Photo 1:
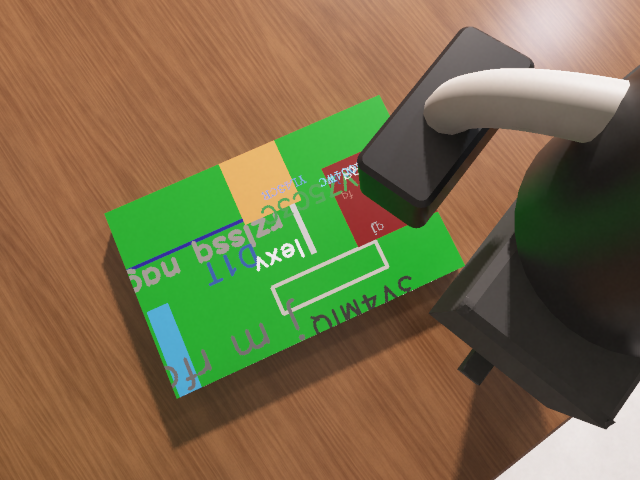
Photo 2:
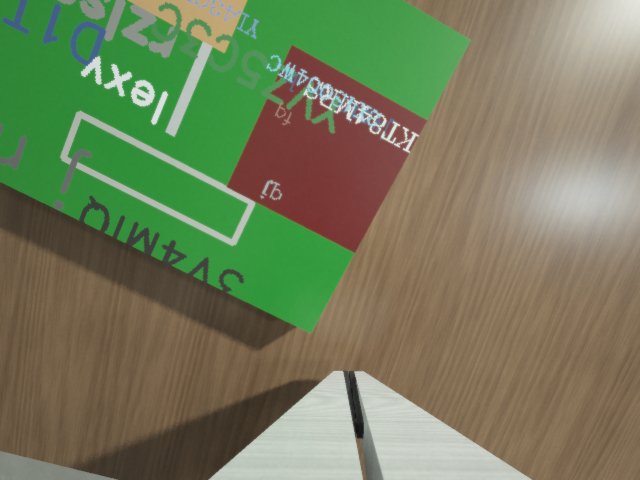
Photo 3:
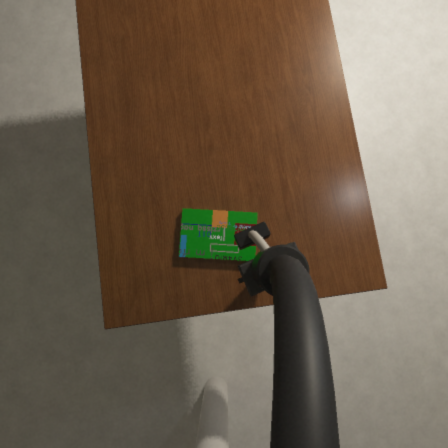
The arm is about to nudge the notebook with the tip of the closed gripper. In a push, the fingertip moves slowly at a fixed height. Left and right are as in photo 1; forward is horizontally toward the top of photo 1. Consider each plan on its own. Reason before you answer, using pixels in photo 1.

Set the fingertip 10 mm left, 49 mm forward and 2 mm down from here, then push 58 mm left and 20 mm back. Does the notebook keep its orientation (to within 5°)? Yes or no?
Center of mass: (283, 241)
Path: (481, 171) to (367, 209)
Looking along the push, its line passes 2 mm right of the center of mass.
That leaves almost no lever to turn it.
Answer: Yes

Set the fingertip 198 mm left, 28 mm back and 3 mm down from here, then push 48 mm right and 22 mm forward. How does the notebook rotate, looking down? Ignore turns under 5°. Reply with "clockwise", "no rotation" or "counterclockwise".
Center of mass: (283, 241)
Path: (98, 326) to (198, 281)
Looking along the push, its line passes 1 mm right of the center of mass.
That leaves almost no lever to turn it.
Answer: no rotation

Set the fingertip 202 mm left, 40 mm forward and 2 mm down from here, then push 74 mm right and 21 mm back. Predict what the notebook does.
Center of mass: (283, 241)
Path: (100, 189) to (245, 230)
The line of the push goes through the center of mass.
The fingertip meets that side 50° from head-on, so it slides along it, and the force ends up right of the center of mass.
That turns it counterclockwise.
Answer: It slides, and turns counterclockwise by about 20° (seen from above).

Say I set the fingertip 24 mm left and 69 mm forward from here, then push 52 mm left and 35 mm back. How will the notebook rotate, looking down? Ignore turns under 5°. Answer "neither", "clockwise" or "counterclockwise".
Center of mass: (283, 241)
Path: (451, 133) to (349, 201)
Looking along the push, its line passes 2 mm left of the center of mass.
That leaves almost no lever to turn it.
Answer: neither

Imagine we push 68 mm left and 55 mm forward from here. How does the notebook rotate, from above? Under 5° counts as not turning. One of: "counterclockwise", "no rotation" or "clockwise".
Center of mass: (283, 241)
Path: (507, 268) to (366, 160)
Looking along the push, its line passes 58 mm right of the center of mass.
Pushing on the right turns it counterclockwise.
Answer: counterclockwise

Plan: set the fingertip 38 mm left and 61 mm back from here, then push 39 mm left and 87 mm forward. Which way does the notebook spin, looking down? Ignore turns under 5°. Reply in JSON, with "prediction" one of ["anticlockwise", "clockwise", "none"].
Center of mass: (283, 241)
Path: (434, 399) to (347, 217)
Looking along the push, its line passes 34 mm right of the center of mass.
Pushing on the right turns it counterclockwise.
Answer: {"prediction": "anticlockwise"}

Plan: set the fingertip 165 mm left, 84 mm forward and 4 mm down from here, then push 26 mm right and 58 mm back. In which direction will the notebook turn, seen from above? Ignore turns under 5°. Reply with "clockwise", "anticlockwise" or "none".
Center of mass: (283, 241)
Path: (177, 108) to (224, 217)
Looking along the push, its line passes 22 mm right of the center of mass.
Pushing on the right turns it counterclockwise.
Answer: anticlockwise
